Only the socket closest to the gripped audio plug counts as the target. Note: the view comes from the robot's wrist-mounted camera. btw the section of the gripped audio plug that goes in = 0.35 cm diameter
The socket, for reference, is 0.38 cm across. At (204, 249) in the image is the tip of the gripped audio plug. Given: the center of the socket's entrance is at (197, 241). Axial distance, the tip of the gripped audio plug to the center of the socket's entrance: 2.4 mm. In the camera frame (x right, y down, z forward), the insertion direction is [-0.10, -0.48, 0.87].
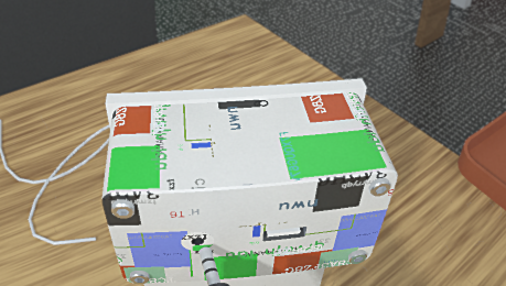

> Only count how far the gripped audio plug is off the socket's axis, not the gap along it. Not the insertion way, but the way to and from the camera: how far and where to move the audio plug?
1 mm closer to the camera

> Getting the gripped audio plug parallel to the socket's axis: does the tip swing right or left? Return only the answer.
right

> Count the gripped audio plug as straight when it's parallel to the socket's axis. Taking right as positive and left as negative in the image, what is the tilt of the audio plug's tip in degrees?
-8°

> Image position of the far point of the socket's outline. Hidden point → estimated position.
(197, 245)

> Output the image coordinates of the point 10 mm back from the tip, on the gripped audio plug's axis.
(212, 278)

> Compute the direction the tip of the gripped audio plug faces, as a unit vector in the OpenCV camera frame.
[-0.24, -0.48, 0.84]

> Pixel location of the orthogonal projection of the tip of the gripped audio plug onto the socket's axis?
(198, 248)

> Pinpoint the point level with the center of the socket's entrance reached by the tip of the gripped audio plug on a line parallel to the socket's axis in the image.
(204, 242)
